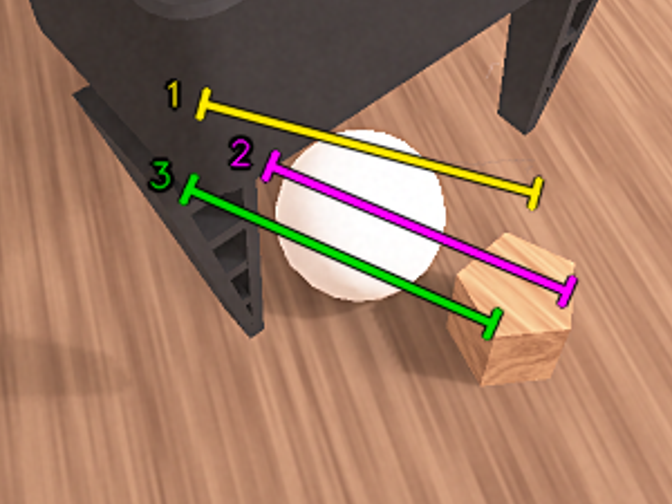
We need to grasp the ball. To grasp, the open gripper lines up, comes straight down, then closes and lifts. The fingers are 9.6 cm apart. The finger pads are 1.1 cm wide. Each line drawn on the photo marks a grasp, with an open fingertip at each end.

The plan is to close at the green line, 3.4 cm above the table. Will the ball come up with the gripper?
No
